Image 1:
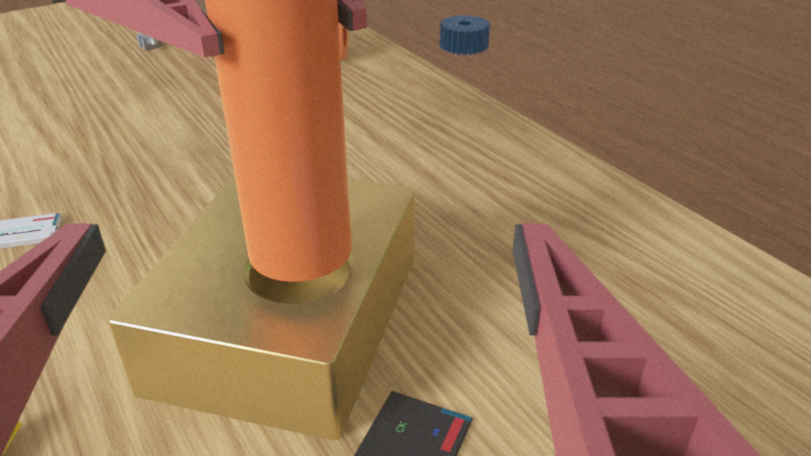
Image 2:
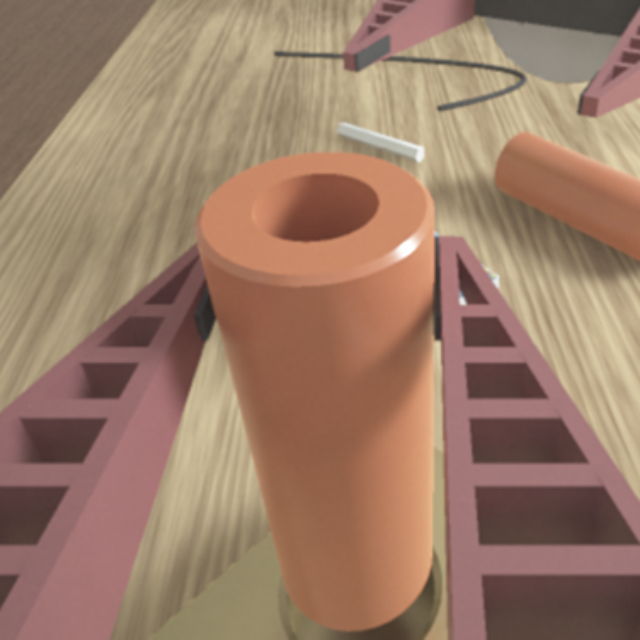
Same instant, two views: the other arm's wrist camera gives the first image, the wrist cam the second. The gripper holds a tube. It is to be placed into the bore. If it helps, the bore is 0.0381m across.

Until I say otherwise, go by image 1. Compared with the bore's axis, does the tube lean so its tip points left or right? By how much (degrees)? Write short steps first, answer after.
Tip at (300, 248)
50 mm back along its center line: (286, 126)
If it were straight, that would be at (286, 126)
The difference has a component of 0.2 px right
At about 3.1 px/mm, that's 0.2 / 3.1 = 0.1 mm
Its top leans asin(0.1 / 50) = 0° that way
Answer: 0°

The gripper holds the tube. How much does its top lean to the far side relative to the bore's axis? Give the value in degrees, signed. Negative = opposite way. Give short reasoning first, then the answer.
If it were straight, the tube would be seen about 53° from end-on
It's seen about 54° from end-on
Its top leans 54 - 53 = 1° to the far side, so its tip points to the near side
Answer: +1

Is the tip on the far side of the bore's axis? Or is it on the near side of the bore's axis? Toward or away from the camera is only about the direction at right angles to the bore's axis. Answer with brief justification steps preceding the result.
Image 1: tip at (300, 248), bore at (299, 266)
Image 2: tip at (357, 551), bore at (361, 583)
Let g be the gap along the axis, d the offset away from image 1's camera, and s the offset to the right in image 1
s ≈ 1.3 mm
In image 1 it looks 6.5 mm out along the axis: 0.79 g + 0.62 d = 6.5
In image 2 it looks 7.3 mm out along the axis: 0.46 g - 0.79 d + 0.4 s = 7.3
Solving: g = 10.3 mm, d = -2.6 mm
Answer: Near side

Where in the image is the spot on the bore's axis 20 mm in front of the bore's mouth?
(294, 223)

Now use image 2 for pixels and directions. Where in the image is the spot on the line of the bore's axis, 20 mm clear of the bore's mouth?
(356, 541)

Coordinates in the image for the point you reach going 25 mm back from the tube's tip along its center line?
(350, 492)

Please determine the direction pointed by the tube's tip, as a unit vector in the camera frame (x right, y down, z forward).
[0.00, 0.81, 0.59]

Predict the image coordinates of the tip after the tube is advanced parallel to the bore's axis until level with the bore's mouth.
(359, 572)

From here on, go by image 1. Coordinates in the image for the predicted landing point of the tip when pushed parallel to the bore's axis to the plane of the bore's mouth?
(303, 270)
